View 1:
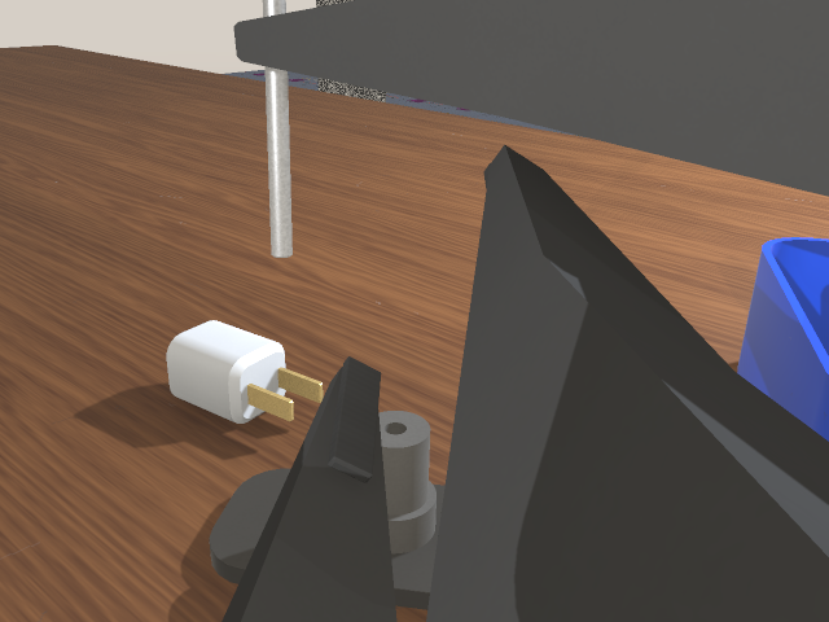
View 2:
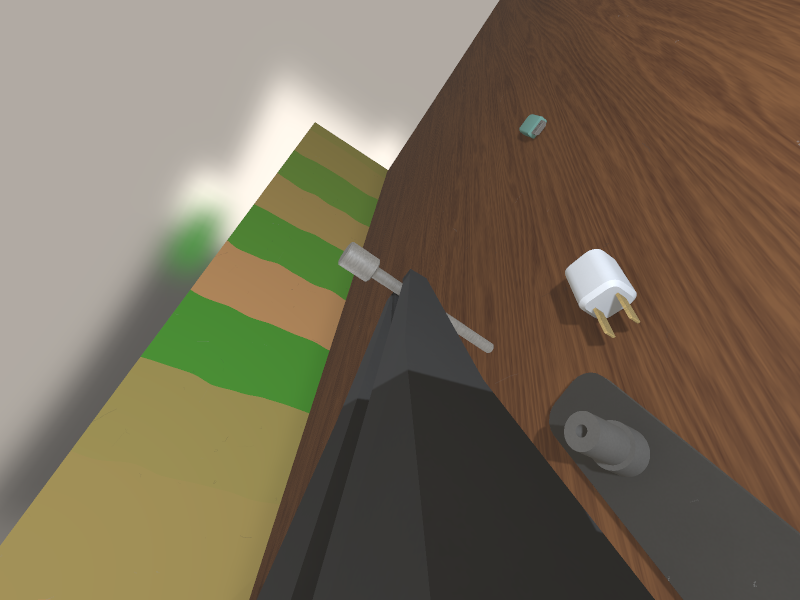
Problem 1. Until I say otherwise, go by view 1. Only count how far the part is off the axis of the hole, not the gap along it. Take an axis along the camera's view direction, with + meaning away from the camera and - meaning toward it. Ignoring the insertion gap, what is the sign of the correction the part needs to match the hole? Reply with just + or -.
-
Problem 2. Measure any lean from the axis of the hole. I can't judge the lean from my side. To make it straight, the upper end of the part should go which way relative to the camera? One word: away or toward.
toward
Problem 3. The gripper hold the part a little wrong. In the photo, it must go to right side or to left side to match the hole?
Right side
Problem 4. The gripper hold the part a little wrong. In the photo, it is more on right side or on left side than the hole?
Left side
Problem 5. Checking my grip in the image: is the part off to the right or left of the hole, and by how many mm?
Left, 24.2 mm
